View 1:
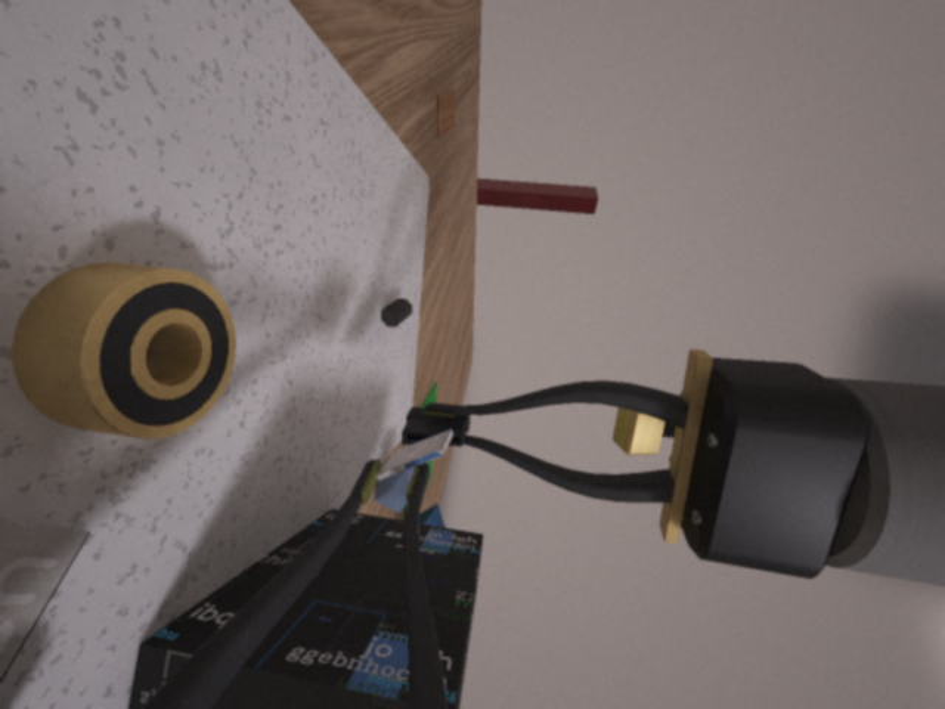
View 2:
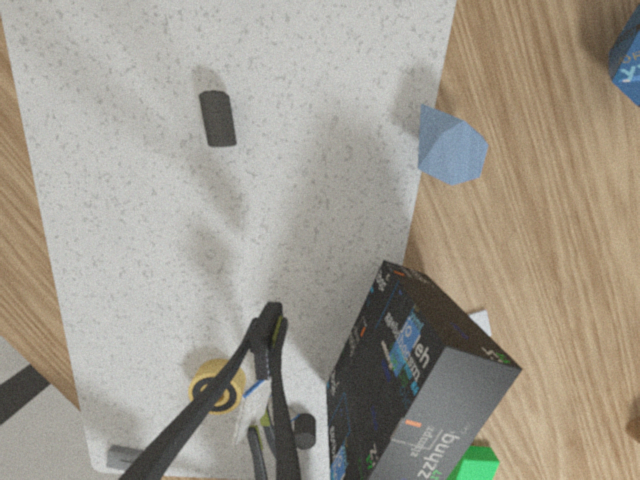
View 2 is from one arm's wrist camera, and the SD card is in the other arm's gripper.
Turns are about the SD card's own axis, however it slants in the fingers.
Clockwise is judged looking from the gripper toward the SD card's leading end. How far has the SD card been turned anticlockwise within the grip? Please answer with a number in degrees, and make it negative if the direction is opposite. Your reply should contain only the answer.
23.0
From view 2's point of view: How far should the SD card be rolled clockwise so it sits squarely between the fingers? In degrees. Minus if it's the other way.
-23.0
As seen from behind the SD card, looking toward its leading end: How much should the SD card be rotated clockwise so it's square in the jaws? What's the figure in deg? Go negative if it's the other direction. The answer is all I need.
23.0
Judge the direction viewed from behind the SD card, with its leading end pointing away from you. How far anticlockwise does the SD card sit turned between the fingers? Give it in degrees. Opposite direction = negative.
23.0
